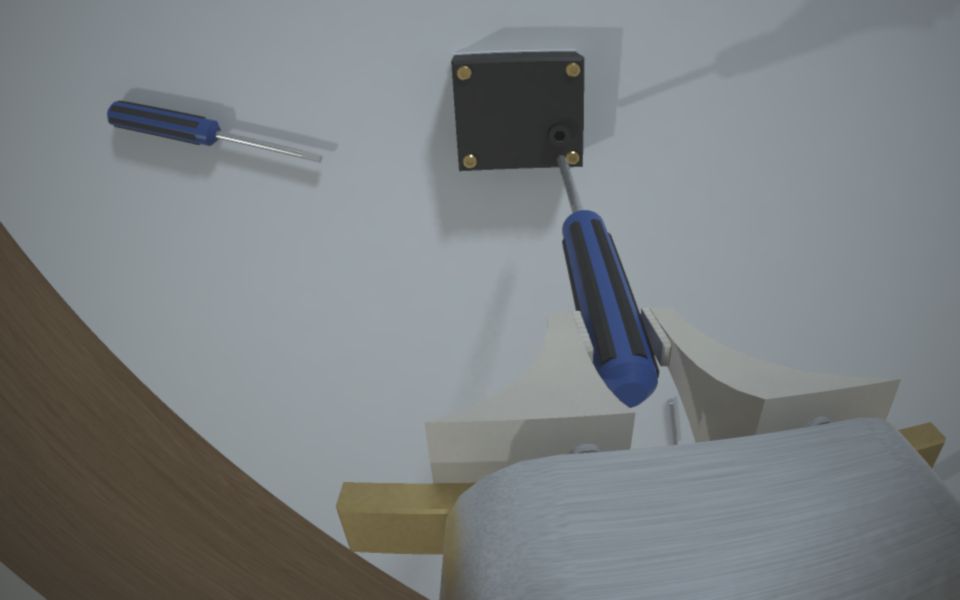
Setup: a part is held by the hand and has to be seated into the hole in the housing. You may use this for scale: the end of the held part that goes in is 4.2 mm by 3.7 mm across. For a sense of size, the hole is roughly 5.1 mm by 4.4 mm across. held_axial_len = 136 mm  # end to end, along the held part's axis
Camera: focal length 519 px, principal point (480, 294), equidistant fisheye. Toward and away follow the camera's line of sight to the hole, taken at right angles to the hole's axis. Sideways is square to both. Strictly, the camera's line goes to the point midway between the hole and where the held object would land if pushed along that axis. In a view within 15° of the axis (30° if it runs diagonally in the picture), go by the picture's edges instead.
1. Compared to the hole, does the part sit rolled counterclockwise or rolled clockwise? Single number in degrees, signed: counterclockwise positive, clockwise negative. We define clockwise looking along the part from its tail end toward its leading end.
0
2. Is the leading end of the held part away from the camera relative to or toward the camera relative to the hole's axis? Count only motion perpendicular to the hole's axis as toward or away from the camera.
Away
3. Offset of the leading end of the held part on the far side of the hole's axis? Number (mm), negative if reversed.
6.8
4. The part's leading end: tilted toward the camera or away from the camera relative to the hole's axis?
Toward
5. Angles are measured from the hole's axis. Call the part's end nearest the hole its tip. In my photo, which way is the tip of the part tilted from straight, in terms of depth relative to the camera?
Toward the camera
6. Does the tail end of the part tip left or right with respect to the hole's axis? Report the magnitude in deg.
2° left
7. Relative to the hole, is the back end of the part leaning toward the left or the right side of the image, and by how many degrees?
Toward the left side, 2 degrees
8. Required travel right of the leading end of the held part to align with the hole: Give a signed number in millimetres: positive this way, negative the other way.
3.7
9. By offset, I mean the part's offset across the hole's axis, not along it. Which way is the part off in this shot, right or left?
It's off to the left.
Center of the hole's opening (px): (559, 136)
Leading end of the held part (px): (561, 159)
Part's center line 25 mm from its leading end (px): (568, 182)
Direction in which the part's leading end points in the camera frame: [0.03, -0.58, 0.81]
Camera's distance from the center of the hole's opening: 23.2 cm
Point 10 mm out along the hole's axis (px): (563, 142)
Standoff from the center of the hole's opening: 9.5 mm
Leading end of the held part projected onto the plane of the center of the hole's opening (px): (558, 152)
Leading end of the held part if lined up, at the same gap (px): (562, 142)
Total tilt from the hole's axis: 3°
